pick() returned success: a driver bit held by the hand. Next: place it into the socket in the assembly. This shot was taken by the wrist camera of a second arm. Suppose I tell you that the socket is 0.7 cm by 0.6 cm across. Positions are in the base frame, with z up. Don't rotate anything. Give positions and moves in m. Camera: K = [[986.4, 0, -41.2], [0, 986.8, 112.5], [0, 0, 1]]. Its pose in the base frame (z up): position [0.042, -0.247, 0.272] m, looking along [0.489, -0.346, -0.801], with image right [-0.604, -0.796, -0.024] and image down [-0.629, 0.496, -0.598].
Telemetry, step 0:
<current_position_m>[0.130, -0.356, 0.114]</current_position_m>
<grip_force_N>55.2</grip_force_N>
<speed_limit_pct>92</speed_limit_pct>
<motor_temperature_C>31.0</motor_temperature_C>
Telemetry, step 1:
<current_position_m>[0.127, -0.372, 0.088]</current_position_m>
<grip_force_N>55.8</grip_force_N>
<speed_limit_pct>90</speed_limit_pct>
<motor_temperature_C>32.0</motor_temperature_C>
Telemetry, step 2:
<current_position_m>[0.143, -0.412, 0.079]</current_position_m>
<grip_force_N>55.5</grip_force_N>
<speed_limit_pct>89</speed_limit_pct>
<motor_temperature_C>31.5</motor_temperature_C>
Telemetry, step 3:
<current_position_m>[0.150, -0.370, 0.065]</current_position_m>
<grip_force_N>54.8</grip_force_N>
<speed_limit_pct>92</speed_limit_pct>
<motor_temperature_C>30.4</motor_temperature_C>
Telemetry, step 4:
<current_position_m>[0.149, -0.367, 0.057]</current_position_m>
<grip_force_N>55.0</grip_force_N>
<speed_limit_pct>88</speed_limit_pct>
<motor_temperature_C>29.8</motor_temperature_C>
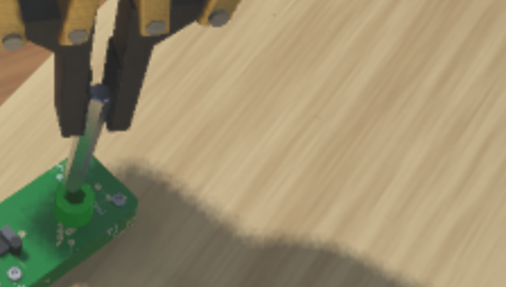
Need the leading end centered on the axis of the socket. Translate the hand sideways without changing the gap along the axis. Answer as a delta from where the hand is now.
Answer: [-0.003, 0.001, 0.000]

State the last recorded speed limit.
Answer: 88%

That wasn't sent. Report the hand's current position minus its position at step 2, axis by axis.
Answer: [0.006, 0.045, -0.022]
